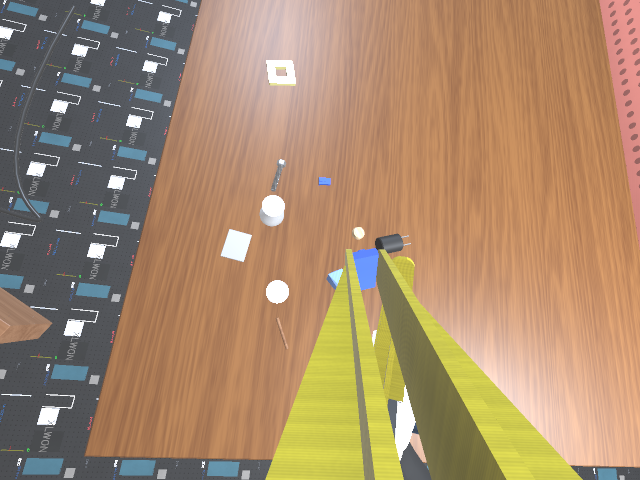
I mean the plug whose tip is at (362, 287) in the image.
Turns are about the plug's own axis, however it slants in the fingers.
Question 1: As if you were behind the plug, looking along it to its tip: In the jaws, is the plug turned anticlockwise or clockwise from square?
Anticlockwise
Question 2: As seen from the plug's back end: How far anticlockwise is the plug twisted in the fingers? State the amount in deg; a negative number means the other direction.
20
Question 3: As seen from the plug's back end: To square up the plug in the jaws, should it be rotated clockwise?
Yes
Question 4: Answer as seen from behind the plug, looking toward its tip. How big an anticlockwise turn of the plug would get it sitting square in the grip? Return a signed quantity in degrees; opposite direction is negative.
-20
